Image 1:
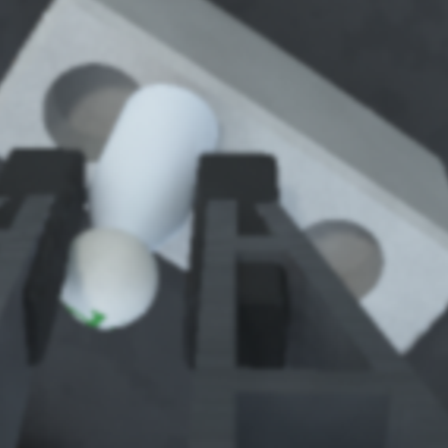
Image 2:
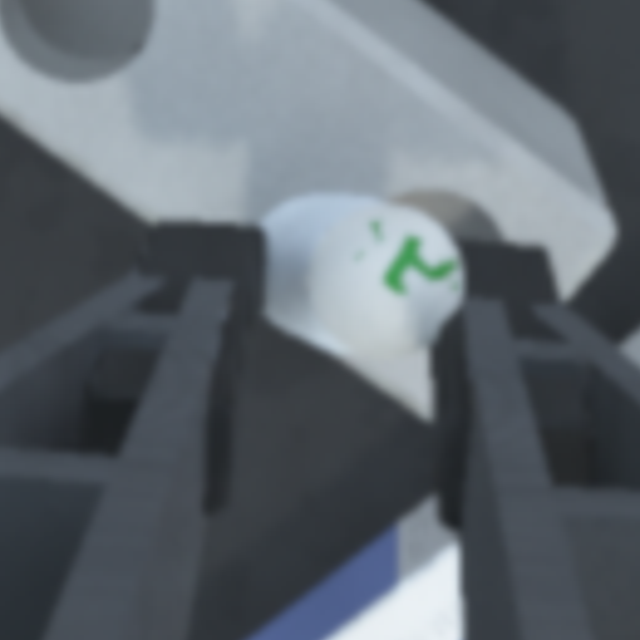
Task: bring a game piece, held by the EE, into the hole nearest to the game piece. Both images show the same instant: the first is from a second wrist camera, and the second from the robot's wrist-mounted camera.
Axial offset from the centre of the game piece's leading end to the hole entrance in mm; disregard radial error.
2 mm

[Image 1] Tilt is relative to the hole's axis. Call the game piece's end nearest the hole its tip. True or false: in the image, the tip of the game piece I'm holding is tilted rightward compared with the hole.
True

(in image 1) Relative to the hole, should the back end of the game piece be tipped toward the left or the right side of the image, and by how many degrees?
Toward the right side, 7 degrees

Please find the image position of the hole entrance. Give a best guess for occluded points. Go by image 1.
(95,114)

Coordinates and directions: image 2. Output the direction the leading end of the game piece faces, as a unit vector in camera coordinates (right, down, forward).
[-0.25, -0.03, 0.97]

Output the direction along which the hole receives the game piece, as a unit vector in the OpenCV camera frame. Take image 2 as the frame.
[-0.03, -0.32, 0.95]

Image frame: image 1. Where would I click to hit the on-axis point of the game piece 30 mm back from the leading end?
(102,288)

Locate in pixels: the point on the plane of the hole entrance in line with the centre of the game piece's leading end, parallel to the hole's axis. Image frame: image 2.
(317,257)

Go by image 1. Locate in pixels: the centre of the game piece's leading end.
(171,121)

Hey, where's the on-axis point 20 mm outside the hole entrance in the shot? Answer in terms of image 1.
(74,175)

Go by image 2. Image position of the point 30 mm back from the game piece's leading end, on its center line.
(391,282)

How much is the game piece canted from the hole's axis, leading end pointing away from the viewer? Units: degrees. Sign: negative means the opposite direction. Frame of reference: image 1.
-20

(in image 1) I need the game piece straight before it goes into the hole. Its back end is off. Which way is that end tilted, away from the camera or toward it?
Away from the camera.

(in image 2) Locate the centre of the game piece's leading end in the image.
(316,265)

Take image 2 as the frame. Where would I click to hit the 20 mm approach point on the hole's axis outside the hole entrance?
(434,349)

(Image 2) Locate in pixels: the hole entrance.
(429,264)

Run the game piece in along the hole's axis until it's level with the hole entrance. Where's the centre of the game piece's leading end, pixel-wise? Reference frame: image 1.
(172,115)

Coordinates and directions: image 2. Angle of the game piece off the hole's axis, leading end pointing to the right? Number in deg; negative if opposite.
-12

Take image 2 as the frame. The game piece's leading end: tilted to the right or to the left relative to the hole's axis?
left
